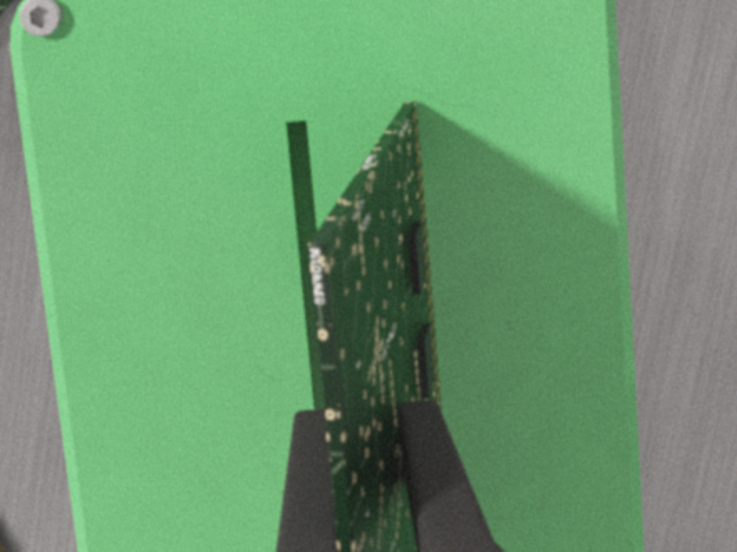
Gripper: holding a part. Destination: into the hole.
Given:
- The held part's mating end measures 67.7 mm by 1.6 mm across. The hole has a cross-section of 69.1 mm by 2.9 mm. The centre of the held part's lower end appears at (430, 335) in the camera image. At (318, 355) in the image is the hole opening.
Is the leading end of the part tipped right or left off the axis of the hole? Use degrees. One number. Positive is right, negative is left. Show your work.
Leading end at (430, 335)
50 mm back along its center line: (365, 537)
If it were straight, that would be at (488, 548)
The difference has a component of 119.8 px left
At about 10.0 px/mm, that's 119.8 / 10.0 = 12.0 mm
Its back end leans asin(12.0 / 50) = 14° that way, so its leading end points right
So: 14
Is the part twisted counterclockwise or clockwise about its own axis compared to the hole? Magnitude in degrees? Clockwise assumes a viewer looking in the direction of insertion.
0°
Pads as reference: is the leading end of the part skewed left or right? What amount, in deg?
Right, 14°
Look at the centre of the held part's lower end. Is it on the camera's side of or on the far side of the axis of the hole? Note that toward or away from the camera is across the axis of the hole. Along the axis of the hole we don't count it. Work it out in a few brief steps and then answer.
Leading end at (430, 335), hole at (318, 355)
Gap along the axis ≈ 1.1 mm
Pushed straight in, it lands at (429, 331)
Its miss has a component of 7.4 px towards the camera
Scale that way ≈ 6.64 px/mm
Offset = 7.4 / 6.64 = 1.1 mm
So: Camera's side
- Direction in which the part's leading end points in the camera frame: [0.28, -0.16, 0.95]
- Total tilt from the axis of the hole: 14°
